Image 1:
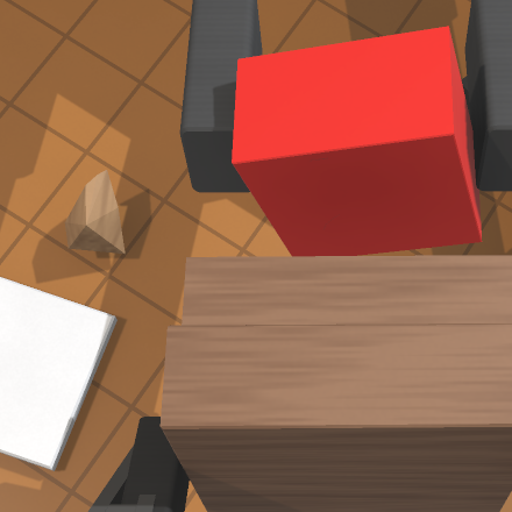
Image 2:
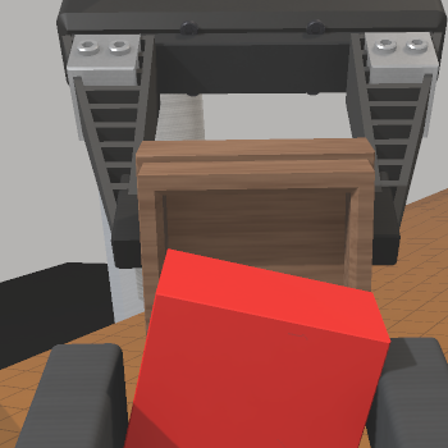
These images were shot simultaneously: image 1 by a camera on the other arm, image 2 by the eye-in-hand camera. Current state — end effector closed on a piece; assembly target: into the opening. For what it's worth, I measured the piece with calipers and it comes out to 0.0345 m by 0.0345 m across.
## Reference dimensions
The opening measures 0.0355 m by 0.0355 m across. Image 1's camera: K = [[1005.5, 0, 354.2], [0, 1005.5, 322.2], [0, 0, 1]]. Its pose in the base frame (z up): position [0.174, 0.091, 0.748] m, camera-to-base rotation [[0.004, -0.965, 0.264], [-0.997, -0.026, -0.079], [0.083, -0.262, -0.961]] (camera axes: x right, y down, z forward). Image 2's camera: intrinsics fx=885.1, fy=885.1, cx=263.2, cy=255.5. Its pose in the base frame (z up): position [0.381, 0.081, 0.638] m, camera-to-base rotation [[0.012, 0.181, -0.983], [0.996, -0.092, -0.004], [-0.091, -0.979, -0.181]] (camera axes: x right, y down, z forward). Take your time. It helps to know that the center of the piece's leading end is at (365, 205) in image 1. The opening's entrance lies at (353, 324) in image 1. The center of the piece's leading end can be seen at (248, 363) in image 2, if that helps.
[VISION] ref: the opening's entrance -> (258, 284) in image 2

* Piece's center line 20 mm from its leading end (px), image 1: (365, 105)
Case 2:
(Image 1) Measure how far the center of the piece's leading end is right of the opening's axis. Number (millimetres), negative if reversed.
2.2
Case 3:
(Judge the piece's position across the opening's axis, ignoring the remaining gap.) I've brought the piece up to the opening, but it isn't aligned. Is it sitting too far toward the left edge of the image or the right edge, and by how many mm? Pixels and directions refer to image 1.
The right edge, 2.2 mm
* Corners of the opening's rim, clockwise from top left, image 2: (161, 197), (351, 194), (347, 365), (170, 369)
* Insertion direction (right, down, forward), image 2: [-0.03, -0.33, 0.94]
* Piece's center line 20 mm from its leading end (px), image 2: (248, 422)
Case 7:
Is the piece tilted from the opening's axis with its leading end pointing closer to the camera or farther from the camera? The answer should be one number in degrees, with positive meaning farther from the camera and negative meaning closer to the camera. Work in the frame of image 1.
0
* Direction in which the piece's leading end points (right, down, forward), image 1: [0.00, 0.92, -0.40]
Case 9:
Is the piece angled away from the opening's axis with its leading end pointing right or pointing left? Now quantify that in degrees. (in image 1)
Left, 1°
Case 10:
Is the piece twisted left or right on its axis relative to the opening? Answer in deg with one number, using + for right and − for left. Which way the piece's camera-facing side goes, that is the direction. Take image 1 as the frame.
-14
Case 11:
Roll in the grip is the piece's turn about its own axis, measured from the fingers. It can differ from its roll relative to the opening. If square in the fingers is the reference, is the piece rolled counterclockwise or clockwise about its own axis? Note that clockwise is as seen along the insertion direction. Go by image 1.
Clockwise
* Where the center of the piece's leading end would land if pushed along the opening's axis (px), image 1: (367, 337)
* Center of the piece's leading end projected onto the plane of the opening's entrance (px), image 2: (246, 309)
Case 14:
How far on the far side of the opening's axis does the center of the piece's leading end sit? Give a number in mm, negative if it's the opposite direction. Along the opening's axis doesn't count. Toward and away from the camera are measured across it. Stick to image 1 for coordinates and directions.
5.2
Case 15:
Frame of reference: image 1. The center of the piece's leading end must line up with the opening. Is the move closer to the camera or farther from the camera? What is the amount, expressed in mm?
Closer, 5.2 mm
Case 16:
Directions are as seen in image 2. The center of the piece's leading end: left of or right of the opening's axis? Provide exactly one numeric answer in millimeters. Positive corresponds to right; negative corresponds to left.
-2.3
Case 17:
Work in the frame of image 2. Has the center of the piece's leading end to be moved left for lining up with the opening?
No
